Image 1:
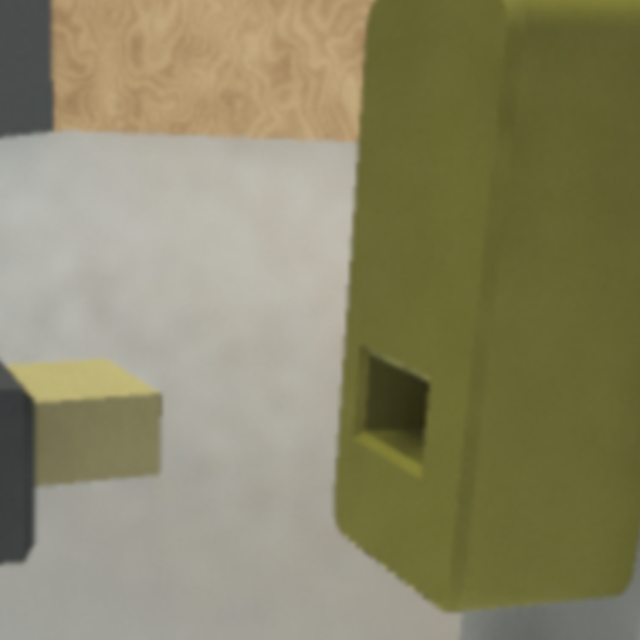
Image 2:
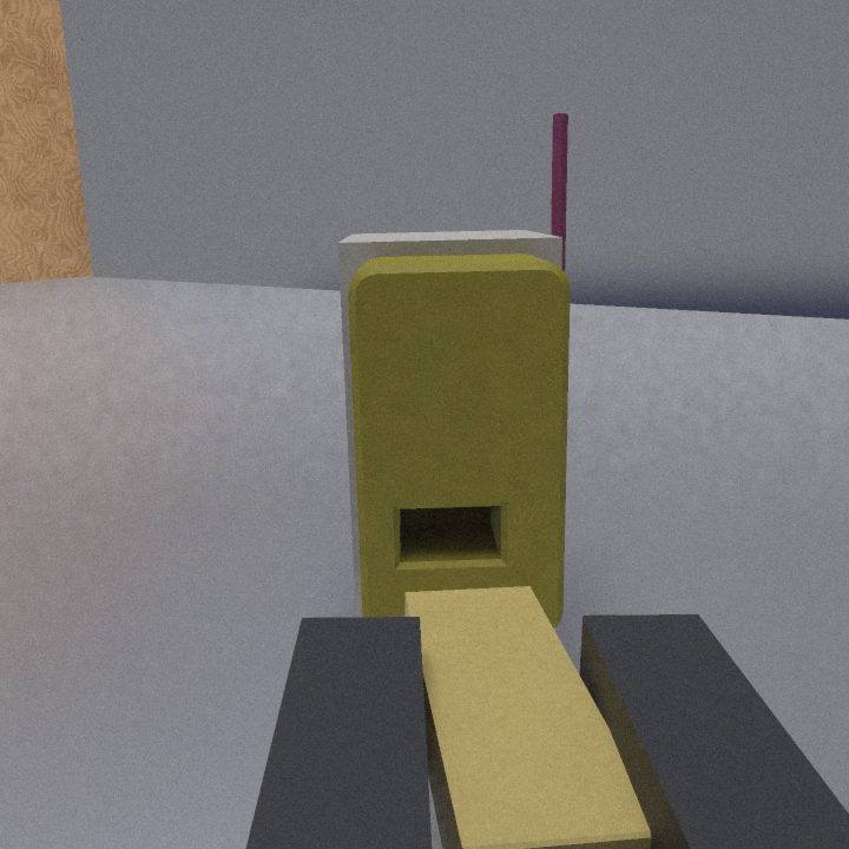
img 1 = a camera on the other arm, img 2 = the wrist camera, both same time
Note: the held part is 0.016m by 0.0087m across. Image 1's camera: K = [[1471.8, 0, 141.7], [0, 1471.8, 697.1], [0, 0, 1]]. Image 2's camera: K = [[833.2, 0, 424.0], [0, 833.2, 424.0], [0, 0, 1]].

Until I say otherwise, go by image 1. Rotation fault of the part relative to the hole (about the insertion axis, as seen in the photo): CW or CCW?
CW
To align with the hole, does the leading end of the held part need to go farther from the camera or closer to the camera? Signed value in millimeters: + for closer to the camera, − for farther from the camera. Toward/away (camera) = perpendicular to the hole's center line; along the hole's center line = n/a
-0.5
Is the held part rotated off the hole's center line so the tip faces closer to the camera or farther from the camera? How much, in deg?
5.1° farther
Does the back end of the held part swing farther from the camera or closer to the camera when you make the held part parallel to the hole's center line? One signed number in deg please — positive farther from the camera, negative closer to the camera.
5.1
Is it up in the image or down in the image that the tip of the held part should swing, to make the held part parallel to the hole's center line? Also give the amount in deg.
1.4° down
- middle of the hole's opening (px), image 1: (389, 409)
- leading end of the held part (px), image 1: (134, 414)
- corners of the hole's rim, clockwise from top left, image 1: (362, 353), (426, 383), (418, 468), (356, 432)
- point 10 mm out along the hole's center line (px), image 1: (307, 413)
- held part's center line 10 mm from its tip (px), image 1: (46, 421)
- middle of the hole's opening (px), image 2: (450, 536)
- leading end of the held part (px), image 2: (466, 619)
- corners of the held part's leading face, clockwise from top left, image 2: (404, 591), (529, 585), (526, 646), (404, 653)
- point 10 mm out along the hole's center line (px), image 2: (454, 561)
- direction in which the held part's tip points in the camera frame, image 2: [-0.12, -0.25, 0.96]
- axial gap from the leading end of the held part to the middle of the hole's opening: 30.2 mm
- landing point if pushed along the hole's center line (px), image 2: (452, 530)
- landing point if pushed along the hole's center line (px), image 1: (391, 400)
